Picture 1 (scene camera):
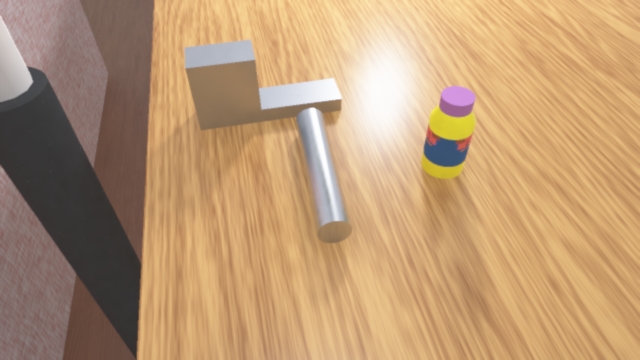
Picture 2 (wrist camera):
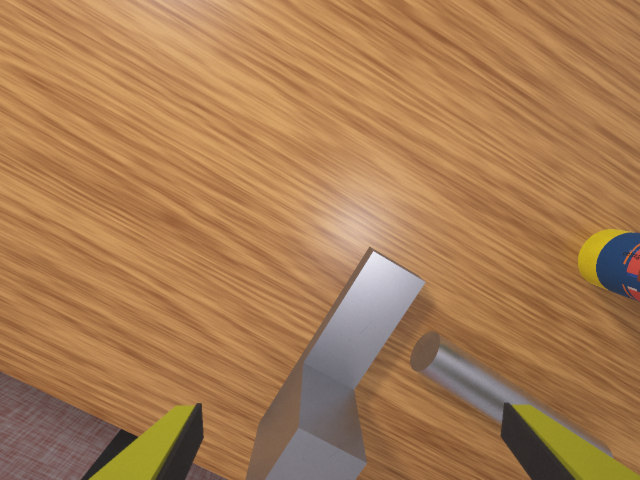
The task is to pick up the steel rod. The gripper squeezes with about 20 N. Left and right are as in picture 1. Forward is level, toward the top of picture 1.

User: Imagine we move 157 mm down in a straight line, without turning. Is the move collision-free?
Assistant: No
